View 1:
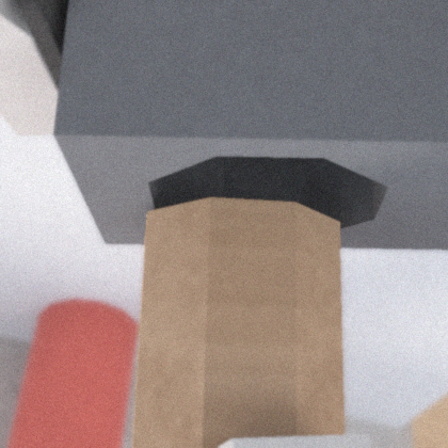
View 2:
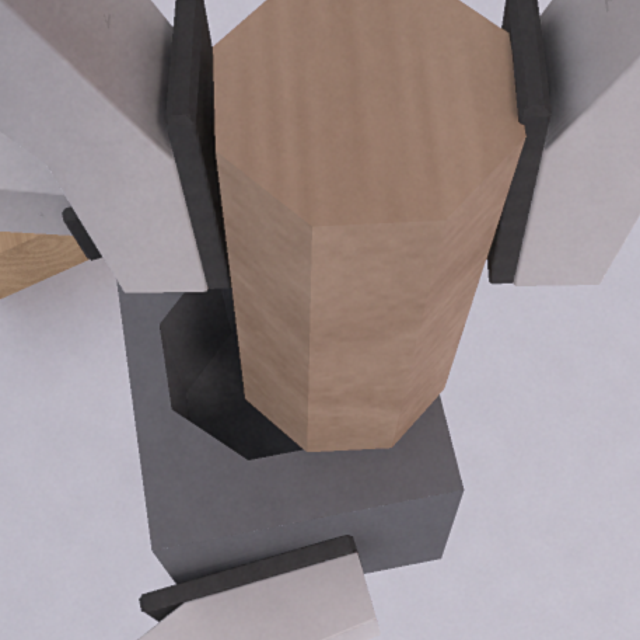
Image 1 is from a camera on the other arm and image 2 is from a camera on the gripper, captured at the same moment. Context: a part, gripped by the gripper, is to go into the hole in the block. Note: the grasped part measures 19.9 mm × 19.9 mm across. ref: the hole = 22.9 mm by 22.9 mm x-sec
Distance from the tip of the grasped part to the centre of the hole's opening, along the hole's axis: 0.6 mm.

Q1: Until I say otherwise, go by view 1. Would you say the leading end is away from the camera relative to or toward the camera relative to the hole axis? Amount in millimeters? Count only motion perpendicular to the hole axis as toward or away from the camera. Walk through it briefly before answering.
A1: View 1: leading end at (239,227), hole at (266,202)
View 2: leading end at (342,355), hole at (275,345)
Let g be the gap along the axis, d the offset away from view 1's camera, and s the offset to the right in view 1
s ≈ -2.7 mm
In view 1 it looks 2.8 mm out along the axis: 0.94 g + 0.35 d + 0.01 s = 2.8
In view 2 it looks 6.5 mm across the axis (right is positive): 1.0 d - 0.03 s = 6.5
Solving: g = 0.6 mm, d = 6.4 mm
Answer: 6.4 mm away
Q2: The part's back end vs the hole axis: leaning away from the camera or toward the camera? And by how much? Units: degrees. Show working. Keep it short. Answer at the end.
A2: If it were straight, the part would be seen about 72° from end-on
It's seen about 74° from end-on
Its back end leans 74 - 72 = 2° away from the camera, so its leading end points toward the camera
Answer: 2° away
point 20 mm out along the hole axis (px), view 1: (265,409)
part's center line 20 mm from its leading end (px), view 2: (350,266)
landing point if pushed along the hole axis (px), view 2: (342,357)
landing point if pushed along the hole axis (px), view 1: (240,222)
